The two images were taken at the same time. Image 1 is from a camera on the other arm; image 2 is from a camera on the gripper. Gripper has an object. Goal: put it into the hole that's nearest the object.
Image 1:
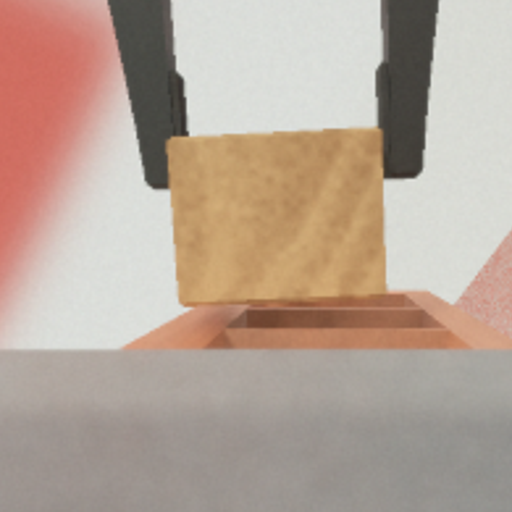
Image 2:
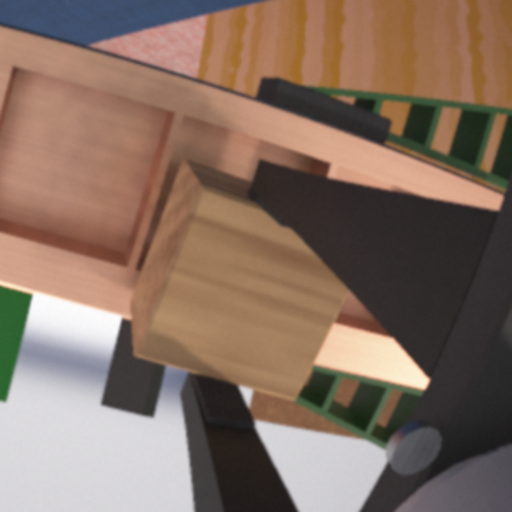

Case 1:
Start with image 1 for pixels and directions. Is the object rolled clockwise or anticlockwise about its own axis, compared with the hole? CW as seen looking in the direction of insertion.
clockwise
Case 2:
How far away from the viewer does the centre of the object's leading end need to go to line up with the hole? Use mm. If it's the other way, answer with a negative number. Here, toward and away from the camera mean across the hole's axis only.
0
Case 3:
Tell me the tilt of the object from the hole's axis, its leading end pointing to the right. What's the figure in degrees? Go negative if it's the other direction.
3
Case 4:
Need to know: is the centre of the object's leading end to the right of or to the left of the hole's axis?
left
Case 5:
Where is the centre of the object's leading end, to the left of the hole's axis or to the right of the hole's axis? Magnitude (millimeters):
left, 9 mm
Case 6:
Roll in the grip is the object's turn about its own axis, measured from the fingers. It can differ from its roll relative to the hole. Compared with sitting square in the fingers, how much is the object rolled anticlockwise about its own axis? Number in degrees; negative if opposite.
-4
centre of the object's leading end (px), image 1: (290, 297)
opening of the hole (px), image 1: (335, 316)
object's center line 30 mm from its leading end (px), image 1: (283, 147)
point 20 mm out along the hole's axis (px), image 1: (335, 218)
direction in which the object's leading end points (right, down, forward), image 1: [0.04, 0.99, 0.15]
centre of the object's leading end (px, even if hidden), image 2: (228, 255)
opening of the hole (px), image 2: (235, 216)
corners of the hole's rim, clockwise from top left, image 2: (183, 114), (331, 163), (279, 308), (135, 269)
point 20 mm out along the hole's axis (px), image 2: (255, 236)
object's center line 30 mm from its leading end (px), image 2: (254, 302)
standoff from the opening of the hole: 4 mm
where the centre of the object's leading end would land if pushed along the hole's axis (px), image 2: (224, 250)
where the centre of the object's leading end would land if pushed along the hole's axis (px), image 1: (290, 316)
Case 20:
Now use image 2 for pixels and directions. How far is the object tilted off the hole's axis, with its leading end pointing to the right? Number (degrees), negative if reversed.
2
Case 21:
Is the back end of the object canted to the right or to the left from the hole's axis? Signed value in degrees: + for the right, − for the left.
-2
